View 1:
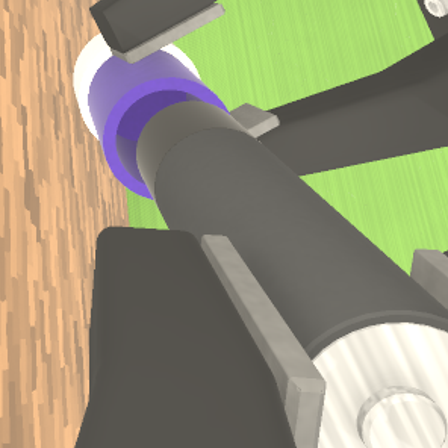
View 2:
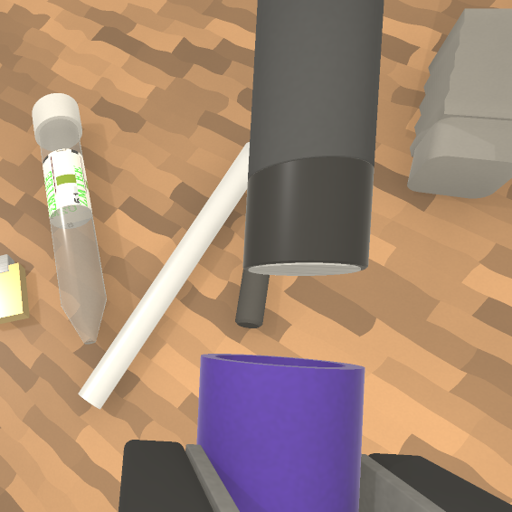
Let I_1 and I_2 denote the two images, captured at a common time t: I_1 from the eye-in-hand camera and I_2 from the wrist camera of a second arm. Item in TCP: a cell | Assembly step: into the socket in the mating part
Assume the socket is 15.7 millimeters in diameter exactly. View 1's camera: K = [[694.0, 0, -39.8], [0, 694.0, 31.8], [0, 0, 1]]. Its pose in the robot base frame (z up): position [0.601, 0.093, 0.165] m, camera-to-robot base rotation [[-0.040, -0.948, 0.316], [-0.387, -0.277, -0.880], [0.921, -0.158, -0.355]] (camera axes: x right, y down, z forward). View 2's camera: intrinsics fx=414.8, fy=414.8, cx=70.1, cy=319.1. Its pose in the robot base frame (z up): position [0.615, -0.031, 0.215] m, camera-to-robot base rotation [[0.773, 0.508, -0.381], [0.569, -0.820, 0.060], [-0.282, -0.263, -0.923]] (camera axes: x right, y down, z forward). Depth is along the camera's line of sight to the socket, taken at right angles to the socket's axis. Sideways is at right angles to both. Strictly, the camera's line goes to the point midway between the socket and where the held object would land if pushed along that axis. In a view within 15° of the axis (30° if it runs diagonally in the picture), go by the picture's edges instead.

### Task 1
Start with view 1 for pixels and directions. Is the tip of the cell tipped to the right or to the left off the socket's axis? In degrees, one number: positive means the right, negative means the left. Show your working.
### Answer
Tip at (189, 151)
50 mm back along its center line: (395, 418)
If it were straight, that would be at (383, 426)
The difference has a component of 11.0 px to the right
At about 16.69 px/mm, that's 11.0 / 16.69 = 0.7 mm
Its rear end leans asin(0.7 / 50) = 1° that way, so its tip points to the left
Final answer: -1
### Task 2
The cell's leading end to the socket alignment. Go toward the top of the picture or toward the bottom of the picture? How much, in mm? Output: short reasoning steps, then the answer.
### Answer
Tip at (189, 151), socket at (168, 140)
Gap along the axis ≈ 12.0 mm
Pushed straight in, it lands at (170, 124)
Its miss has a component of 16.0 px toward the top of the picture
Scale that way ≈ 6.36 px/mm
Offset = 16.0 / 6.36 = 2.5 mm
Final answer: Down, 2.5 mm
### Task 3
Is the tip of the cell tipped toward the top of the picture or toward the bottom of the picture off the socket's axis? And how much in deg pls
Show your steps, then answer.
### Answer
Tip at (189, 151)
50 mm back along its center line: (395, 418)
If it were straight, that would be at (383, 426)
The difference has a component of 8.4 px toward the top of the picture
At about 14.21 px/mm, that's 8.4 / 14.21 = 0.6 mm
Its rear end leans asin(0.6 / 50) = 1° that way, so its tip points toward the bottom of the picture
Final answer: Down, 1°
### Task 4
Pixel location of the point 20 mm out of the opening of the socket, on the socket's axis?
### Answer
(203, 193)
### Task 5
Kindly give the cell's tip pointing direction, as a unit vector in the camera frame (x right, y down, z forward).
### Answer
[0.07, -0.16, 0.98]
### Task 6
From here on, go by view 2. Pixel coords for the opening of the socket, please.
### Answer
(276, 360)
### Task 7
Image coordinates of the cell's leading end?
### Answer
(301, 270)
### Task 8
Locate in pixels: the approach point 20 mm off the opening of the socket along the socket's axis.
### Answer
(282, 212)
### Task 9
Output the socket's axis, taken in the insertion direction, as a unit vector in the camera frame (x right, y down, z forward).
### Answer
[-0.05, 1.00, 0.00]
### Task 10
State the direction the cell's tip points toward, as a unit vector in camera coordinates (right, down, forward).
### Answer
[-0.05, 1.00, 0.01]
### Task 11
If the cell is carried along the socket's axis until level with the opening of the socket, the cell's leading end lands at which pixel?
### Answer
(297, 362)
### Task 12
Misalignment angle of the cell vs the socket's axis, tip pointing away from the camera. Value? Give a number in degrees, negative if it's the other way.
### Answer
1
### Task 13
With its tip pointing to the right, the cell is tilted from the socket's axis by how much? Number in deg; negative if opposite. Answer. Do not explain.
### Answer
-1
